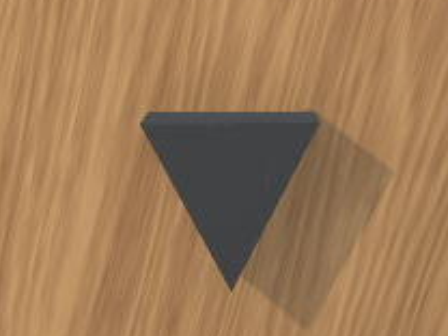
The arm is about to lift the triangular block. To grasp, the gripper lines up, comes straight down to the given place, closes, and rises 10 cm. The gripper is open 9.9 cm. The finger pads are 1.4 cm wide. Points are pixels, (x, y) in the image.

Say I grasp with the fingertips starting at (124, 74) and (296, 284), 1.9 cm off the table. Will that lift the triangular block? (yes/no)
yes
